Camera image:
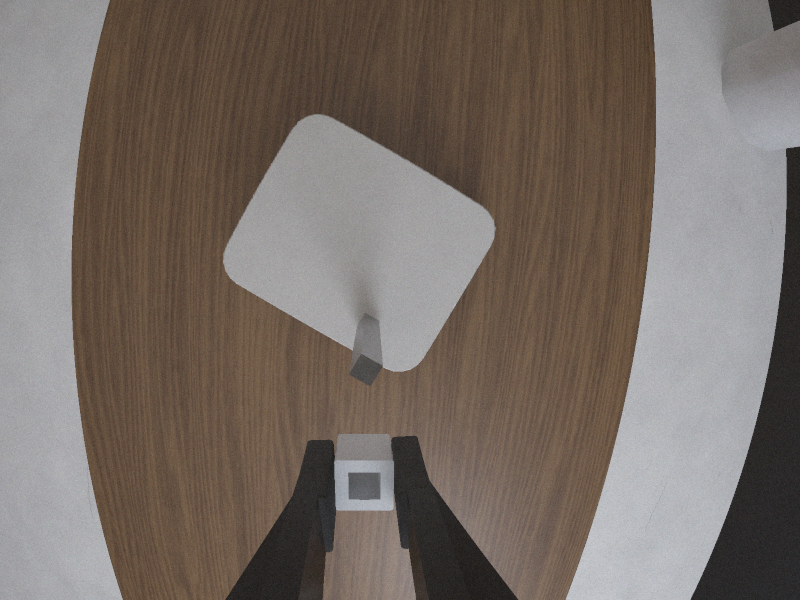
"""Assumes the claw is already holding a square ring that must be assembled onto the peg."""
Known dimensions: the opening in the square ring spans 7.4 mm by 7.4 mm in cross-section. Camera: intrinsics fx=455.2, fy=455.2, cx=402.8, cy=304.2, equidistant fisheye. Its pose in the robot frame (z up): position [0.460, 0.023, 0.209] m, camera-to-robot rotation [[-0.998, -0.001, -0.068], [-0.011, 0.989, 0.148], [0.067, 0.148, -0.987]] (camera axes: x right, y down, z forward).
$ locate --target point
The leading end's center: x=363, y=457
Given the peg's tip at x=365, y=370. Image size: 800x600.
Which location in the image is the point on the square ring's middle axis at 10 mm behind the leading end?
x=364, y=474
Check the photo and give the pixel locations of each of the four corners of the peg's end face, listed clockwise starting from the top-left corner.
x=361, y=353, x=383, y=365, x=370, y=386, x=348, y=374
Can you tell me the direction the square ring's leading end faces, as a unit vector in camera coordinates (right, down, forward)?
[-0.09, -0.11, 0.99]
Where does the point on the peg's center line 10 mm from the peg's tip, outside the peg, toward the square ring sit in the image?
x=365, y=382
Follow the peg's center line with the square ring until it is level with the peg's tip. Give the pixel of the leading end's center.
x=363, y=454
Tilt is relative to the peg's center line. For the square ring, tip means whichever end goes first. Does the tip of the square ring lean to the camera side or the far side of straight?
It leans to the far side, by 2°.
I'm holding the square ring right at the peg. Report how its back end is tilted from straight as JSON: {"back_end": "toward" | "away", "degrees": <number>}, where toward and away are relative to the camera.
{"back_end": "toward", "degrees": 2}
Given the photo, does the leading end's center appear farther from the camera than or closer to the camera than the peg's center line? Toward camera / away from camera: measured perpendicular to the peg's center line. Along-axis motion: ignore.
farther
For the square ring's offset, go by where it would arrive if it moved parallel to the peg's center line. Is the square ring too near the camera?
No
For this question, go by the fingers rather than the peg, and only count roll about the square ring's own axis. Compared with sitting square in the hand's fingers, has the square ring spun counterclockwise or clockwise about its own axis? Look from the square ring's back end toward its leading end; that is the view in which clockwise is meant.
clockwise
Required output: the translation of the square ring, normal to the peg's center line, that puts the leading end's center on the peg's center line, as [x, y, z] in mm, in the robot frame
[-0.8, -23.7, 0.0]
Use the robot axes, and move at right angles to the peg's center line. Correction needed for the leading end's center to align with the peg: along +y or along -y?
-y
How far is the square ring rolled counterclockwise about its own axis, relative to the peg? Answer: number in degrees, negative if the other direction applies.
29
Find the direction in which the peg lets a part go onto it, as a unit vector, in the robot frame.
[0.00, 0.00, -1.00]
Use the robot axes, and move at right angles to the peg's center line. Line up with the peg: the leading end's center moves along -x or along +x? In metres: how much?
0.0008 m -x
